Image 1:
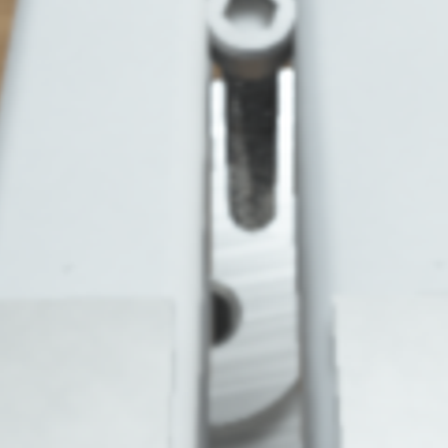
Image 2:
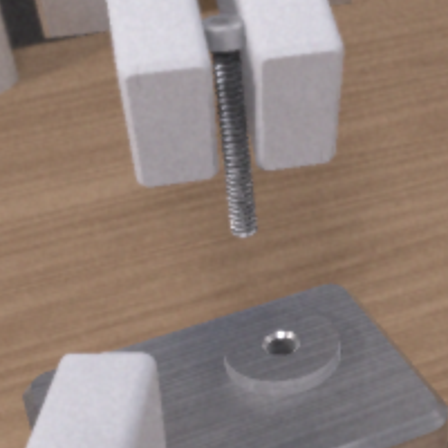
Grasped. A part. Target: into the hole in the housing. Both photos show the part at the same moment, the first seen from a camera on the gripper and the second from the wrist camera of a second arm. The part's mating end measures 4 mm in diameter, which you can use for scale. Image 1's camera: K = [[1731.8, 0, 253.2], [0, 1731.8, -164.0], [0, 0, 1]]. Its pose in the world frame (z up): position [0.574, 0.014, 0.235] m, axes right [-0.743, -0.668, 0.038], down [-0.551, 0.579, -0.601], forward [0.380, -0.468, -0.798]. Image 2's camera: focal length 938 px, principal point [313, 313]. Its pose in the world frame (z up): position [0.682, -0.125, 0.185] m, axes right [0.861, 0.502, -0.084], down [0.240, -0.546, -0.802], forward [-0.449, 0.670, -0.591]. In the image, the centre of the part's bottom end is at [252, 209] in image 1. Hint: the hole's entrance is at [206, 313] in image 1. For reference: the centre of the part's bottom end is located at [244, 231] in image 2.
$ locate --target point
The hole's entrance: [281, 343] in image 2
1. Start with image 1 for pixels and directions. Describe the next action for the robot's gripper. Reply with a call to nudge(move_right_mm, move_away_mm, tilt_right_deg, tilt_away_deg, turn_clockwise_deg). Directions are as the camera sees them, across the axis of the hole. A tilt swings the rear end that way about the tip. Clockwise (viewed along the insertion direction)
nudge(-3.2, 0.2, 2, 2, 0)
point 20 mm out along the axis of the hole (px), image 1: [210, 213]
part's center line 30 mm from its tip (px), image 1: [250, 17]
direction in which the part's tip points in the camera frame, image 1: [0.00, 0.57, 0.82]
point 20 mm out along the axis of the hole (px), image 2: [267, 237]
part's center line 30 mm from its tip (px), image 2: [223, 28]
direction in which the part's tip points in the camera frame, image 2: [0.05, 0.83, 0.55]
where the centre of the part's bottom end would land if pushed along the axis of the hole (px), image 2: [261, 345]
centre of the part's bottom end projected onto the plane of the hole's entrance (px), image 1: [243, 317]
